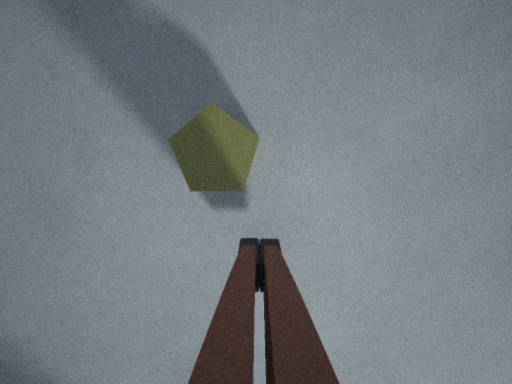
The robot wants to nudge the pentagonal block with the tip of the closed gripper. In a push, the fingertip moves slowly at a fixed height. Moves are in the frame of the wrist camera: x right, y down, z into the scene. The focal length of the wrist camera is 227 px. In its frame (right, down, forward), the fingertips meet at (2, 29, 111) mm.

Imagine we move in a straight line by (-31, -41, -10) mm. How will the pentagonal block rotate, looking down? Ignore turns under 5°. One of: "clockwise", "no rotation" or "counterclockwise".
clockwise

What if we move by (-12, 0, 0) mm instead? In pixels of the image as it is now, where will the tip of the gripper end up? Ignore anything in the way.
(234, 250)

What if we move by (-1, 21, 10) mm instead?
(256, 285)

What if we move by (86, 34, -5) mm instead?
(443, 326)

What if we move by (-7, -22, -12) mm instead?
(244, 207)

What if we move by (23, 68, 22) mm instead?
(298, 356)
